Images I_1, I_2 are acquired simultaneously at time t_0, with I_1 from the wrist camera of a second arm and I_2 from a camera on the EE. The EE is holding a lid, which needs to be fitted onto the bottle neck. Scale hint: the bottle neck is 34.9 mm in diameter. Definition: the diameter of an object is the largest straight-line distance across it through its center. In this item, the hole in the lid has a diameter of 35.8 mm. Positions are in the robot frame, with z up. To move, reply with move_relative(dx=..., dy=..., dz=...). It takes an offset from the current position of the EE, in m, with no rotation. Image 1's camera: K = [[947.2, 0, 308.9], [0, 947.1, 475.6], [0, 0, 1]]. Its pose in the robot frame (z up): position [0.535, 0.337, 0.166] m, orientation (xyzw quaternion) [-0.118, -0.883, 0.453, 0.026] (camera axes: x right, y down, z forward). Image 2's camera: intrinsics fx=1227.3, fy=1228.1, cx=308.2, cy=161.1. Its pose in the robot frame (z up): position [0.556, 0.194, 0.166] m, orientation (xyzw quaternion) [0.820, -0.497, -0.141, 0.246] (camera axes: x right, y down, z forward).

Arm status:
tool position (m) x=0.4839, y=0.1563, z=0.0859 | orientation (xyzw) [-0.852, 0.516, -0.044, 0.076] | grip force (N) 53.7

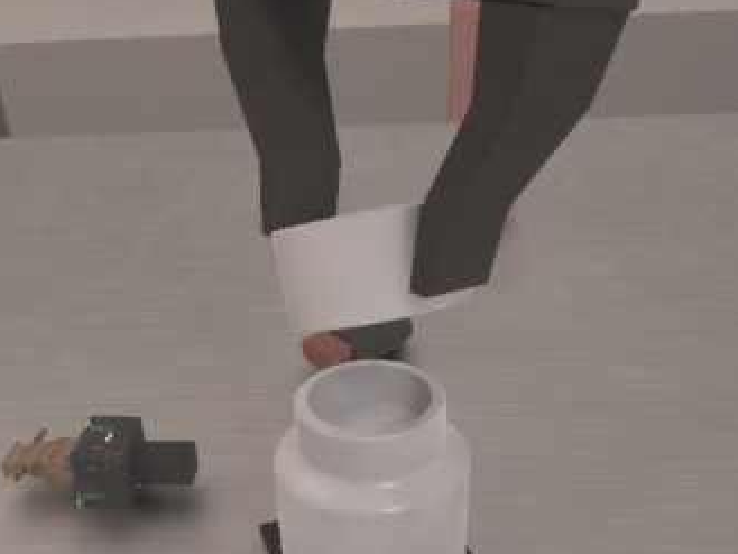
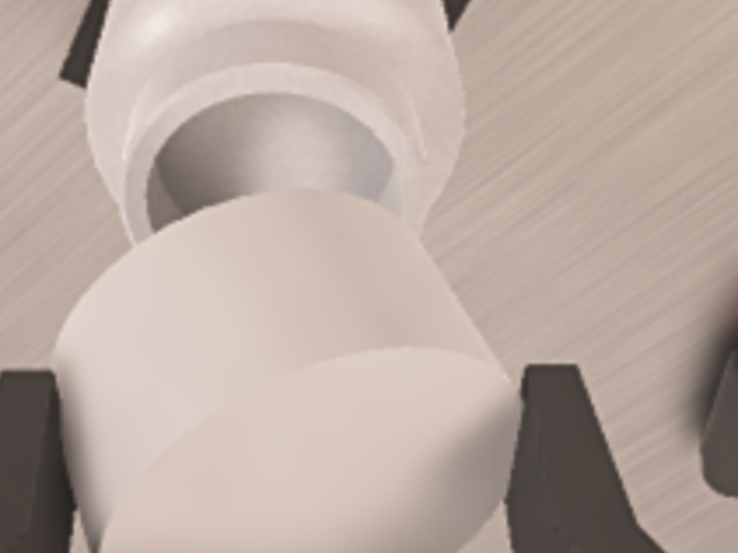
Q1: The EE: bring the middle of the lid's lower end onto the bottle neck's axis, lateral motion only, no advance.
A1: move_relative(dx=0.0027, dy=-0.0012, dz=0.0000)
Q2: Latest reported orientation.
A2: [-0.852, 0.516, -0.044, 0.076]
